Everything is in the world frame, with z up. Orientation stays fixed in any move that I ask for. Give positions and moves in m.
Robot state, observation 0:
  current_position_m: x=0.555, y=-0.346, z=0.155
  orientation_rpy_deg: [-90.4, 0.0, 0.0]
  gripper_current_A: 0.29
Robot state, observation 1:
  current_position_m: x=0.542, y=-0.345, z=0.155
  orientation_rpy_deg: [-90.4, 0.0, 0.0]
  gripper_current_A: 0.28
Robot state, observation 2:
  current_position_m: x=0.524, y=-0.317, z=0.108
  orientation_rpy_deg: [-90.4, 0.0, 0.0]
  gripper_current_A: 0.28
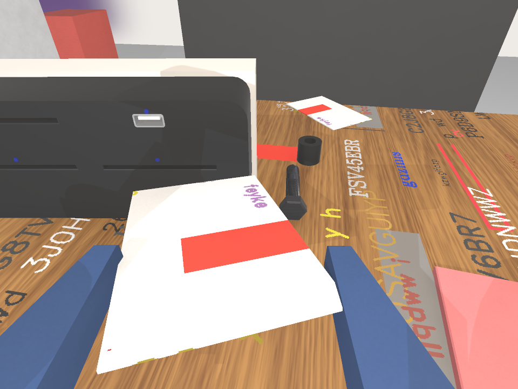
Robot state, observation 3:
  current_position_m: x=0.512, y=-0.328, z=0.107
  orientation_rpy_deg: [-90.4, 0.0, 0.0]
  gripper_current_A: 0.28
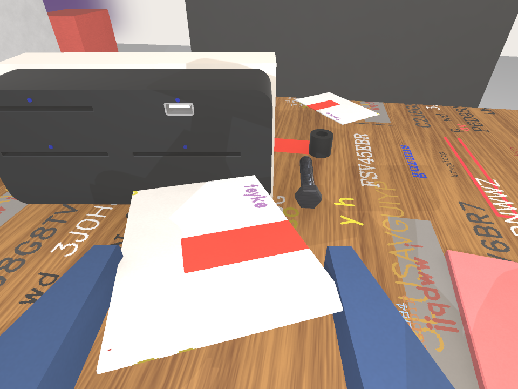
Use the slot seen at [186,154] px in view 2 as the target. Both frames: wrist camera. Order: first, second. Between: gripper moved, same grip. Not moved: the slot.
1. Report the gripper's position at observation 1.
x=0.542, y=-0.345, z=0.155
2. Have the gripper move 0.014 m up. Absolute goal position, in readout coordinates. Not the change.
x=0.512, y=-0.328, z=0.121
